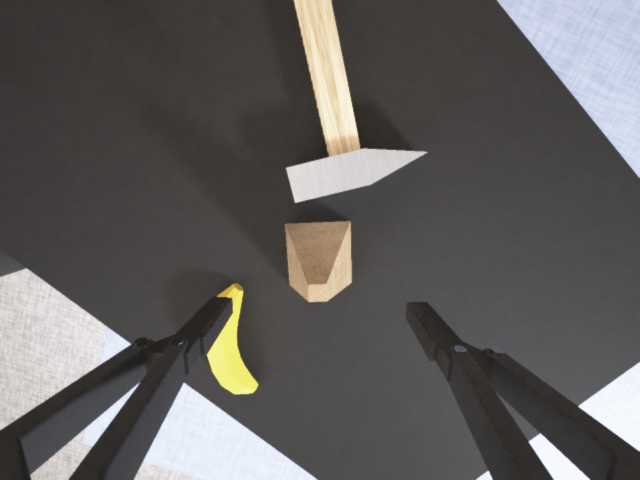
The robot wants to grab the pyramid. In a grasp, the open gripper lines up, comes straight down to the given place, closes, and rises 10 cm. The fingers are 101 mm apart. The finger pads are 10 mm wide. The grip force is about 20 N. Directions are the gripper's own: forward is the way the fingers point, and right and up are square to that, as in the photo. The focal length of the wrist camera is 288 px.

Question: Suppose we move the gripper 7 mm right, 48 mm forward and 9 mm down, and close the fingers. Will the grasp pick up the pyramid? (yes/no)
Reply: yes
